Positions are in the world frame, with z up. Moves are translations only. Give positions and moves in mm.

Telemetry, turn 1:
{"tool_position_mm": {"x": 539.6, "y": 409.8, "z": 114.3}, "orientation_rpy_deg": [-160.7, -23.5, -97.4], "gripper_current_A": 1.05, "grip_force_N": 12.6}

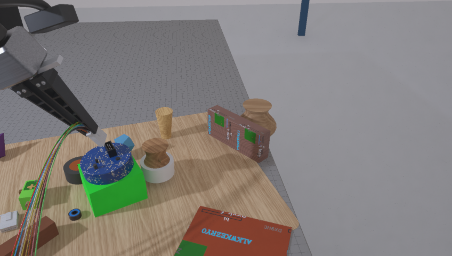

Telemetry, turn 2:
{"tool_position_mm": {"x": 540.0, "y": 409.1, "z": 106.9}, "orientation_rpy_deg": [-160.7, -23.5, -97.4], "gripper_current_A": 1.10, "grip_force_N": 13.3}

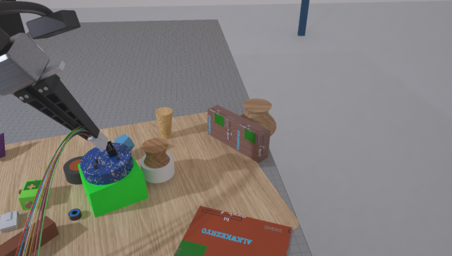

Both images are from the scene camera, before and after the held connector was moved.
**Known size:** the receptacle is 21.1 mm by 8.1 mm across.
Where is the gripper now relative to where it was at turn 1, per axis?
{"x": 0.4, "y": -0.7, "z": -7.4}
